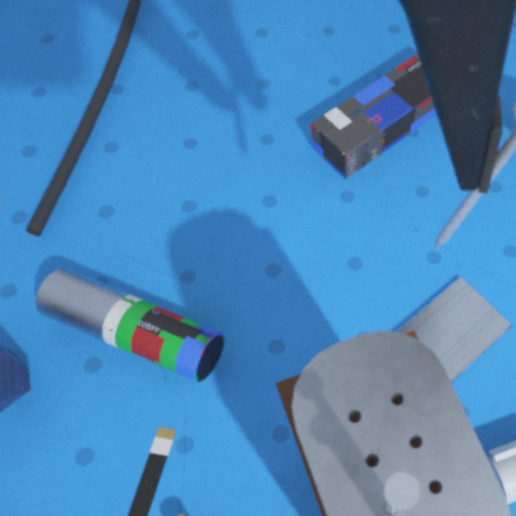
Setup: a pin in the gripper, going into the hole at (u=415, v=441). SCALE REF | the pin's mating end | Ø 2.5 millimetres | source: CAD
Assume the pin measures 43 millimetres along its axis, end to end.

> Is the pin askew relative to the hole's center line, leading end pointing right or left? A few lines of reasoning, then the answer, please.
Leading end at [434, 247]
30 mm back along its center line: [507, 149]
If it were straight, that would be at [457, 160]
The difference has a component of 43.3 px right
At about 5.75 px/mm, that's 43.3 / 5.75 = 7.5 mm
Its top leans asin(7.5 / 30) = 14° that way, so its leading end points left
Final answer: Left
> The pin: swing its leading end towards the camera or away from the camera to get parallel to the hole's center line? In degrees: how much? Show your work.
Leading end at [434, 247]
30 mm back along its center line: [507, 149]
If it were straight, that would be at [457, 160]
The difference has a component of 32.7 px away from the camera
At about 4.55 px/mm, that's 32.7 / 4.55 = 7.2 mm
Its top leans asin(7.2 / 30) = 14° that way, so its leading end points towards the camera
Final answer: 14 deg away
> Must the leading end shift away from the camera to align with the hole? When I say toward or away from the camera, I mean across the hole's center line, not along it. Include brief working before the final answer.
Leading end at [434, 247], hole at [415, 441]
Gap along the axis ≈ 10.2 mm
Pushed straight in, it lands at [429, 269]
Its miss has a component of 166.9 px away from the camera
Scale that way ≈ 4.28 px/mm
Offset = 166.9 / 4.28 = 39.0 mm
Final answer: No
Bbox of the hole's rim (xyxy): [409, 434, 422, 448]
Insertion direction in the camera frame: [-0.08, 0.41, 0.91]
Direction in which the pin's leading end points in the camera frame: [-0.39, 0.51, 0.77]
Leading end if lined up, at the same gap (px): [421, 431]
